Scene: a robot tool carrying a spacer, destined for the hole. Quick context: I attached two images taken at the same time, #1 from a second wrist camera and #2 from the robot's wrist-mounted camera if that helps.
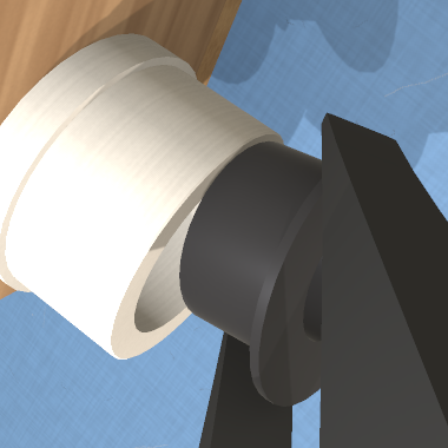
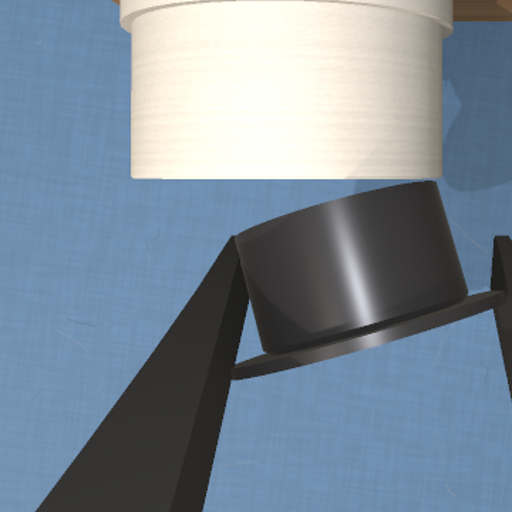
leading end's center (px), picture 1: (244, 230)
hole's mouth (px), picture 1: (205, 246)
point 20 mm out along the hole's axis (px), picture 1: (279, 300)
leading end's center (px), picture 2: (337, 211)
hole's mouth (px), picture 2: (289, 178)
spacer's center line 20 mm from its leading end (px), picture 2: (365, 314)
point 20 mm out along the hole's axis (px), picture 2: (289, 283)
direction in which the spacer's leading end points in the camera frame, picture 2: [-0.27, -0.95, 0.15]
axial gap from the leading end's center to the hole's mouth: 6.3 mm
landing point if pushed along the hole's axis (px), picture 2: (337, 178)
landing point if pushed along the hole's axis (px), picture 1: (220, 213)
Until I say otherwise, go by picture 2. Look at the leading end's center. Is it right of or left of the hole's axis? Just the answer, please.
right
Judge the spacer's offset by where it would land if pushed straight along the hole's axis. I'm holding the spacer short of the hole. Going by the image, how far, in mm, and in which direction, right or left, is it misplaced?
9.0 mm, right
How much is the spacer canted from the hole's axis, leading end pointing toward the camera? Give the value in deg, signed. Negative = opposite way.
-9
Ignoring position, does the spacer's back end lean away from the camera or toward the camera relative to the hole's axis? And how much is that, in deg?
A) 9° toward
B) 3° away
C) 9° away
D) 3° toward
A
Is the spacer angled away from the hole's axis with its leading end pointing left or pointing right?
left
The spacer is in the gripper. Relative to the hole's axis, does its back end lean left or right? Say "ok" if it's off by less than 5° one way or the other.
right
